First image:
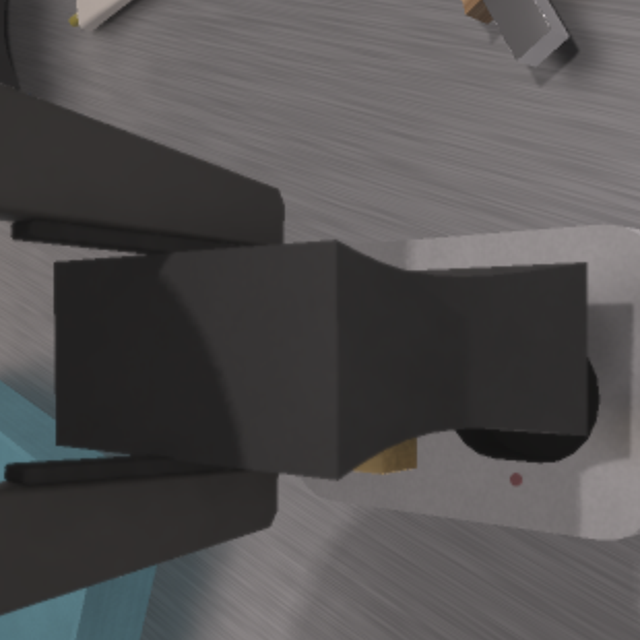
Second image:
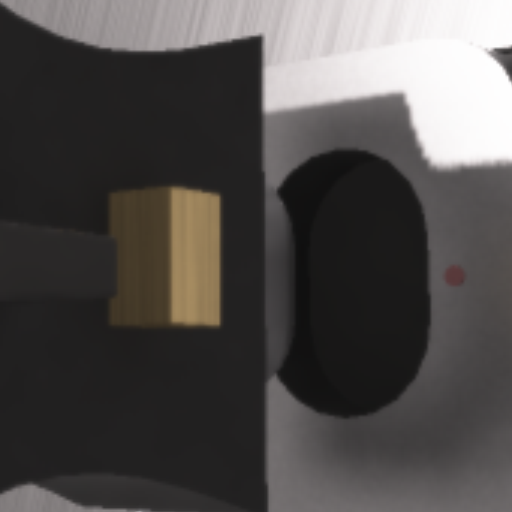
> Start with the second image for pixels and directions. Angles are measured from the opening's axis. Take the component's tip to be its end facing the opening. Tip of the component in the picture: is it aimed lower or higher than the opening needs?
lower

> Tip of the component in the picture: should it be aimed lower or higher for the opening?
higher

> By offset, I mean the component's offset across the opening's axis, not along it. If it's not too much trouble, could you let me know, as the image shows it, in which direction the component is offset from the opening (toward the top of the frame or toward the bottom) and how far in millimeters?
Toward the bottom of the frame, 1 mm

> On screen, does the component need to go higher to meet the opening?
Yes

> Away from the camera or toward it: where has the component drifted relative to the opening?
Away from it

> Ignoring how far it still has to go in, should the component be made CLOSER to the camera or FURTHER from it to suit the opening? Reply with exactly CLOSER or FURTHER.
CLOSER
